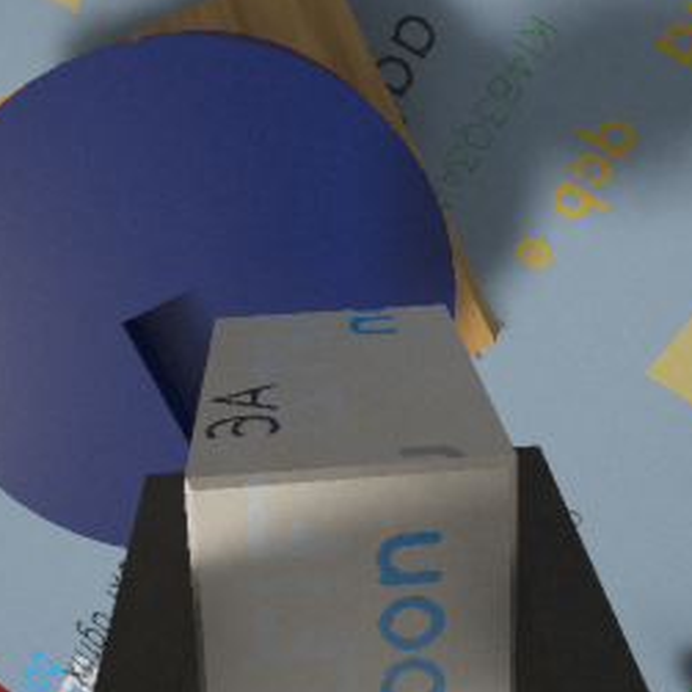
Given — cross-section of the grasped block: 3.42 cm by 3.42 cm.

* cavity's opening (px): [257, 363]

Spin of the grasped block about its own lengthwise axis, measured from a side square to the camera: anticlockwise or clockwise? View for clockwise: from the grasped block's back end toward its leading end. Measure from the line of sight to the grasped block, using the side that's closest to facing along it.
clockwise
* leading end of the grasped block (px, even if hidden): [335, 414]

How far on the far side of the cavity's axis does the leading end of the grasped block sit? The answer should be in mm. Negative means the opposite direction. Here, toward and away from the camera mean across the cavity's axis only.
-5

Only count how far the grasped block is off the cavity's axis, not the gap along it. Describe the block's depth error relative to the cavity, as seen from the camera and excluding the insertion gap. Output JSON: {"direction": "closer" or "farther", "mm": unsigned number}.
{"direction": "closer", "mm": 5}

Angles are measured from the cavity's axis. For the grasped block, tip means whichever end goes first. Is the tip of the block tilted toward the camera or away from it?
toward

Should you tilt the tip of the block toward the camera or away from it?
away
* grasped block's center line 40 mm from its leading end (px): [357, 609]

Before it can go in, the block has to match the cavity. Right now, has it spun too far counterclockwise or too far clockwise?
clockwise

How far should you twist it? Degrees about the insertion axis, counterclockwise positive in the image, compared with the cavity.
+23.3
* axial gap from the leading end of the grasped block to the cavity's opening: 33 mm
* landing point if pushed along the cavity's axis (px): [321, 331]
